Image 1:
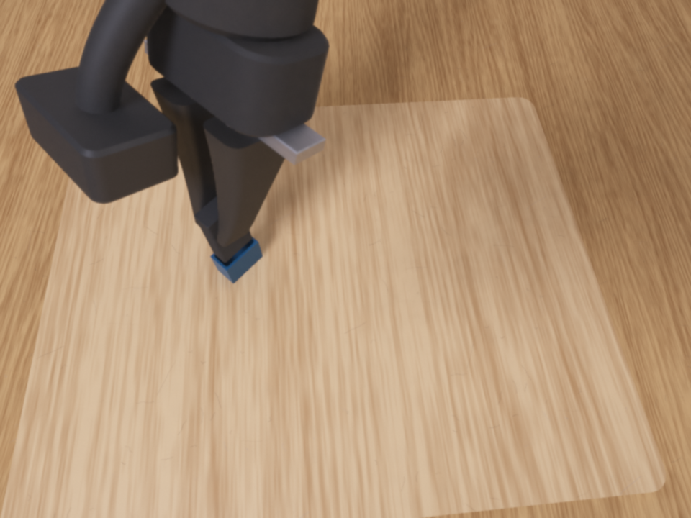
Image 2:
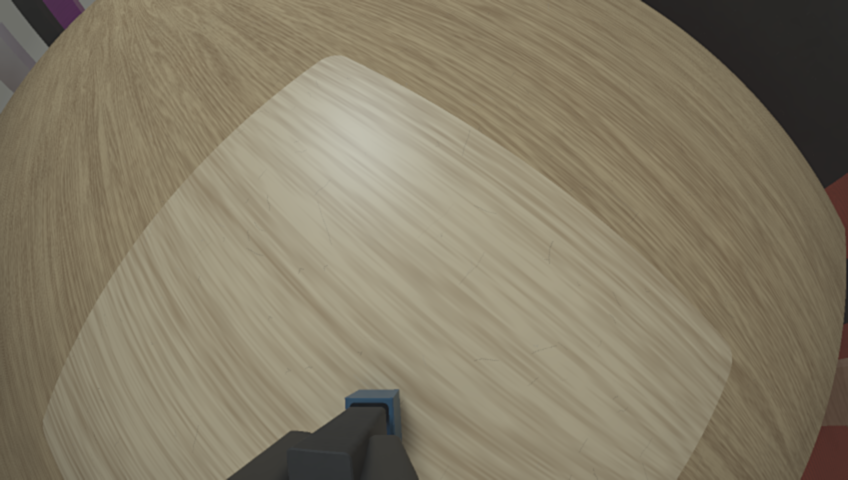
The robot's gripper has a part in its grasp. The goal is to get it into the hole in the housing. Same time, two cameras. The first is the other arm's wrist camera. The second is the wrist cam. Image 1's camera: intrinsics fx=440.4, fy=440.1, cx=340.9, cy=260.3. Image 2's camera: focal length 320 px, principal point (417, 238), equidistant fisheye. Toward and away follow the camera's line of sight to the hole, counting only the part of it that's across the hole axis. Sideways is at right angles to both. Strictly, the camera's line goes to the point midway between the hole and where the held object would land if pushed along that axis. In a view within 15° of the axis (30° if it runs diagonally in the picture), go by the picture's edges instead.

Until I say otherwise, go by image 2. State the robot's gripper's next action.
It's lined up and straight, so guide it straight in.
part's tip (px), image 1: (233, 245)
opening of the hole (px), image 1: (234, 248)
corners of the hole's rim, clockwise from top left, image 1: (213, 255), (241, 230), (255, 241), (226, 267)
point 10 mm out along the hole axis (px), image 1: (231, 240)
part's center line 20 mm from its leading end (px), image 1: (225, 228)
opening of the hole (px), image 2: (370, 439)
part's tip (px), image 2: (368, 444)
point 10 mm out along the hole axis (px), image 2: (364, 449)
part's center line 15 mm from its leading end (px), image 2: (357, 461)
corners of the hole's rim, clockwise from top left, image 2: (349, 402), (388, 402), (393, 474), (354, 473)
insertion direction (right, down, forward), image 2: [0.03, 0.34, 0.94]
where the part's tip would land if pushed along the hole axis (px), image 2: (371, 440)
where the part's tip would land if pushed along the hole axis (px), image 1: (234, 248)
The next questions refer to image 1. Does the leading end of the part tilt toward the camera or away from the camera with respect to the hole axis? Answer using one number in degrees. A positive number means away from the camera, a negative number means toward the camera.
0.0
